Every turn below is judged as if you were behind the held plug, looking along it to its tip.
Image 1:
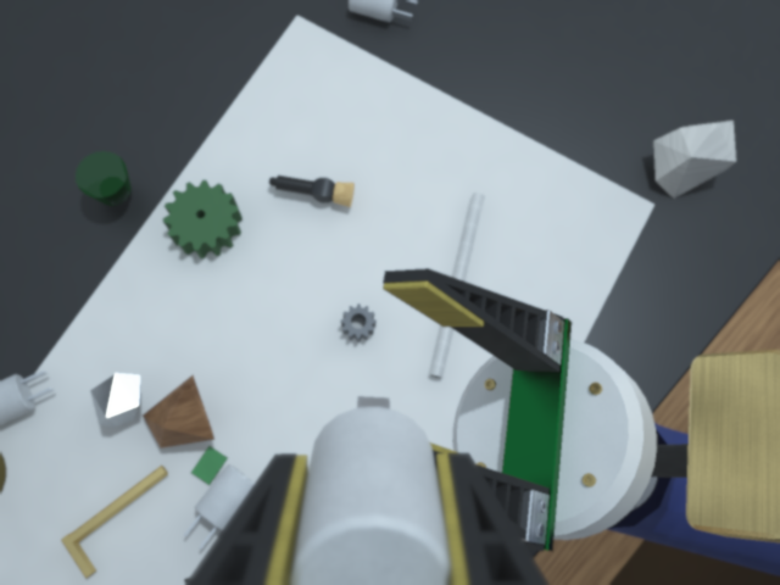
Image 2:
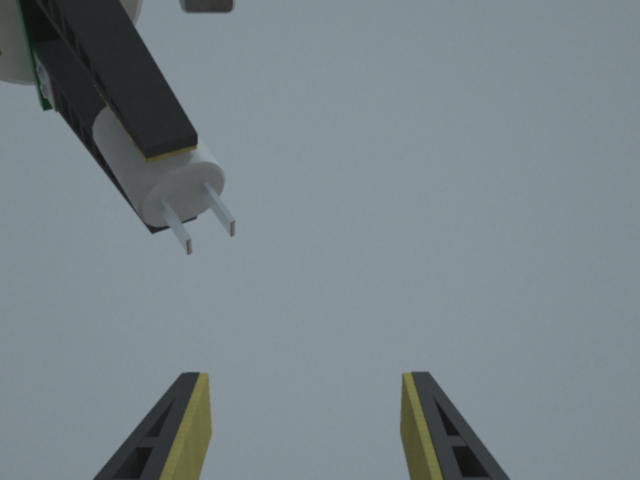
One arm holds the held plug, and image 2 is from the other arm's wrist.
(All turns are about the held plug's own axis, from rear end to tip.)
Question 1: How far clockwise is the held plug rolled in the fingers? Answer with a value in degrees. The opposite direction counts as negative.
+4.3
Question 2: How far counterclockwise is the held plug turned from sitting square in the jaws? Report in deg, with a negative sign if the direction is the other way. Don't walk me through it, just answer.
-4.3
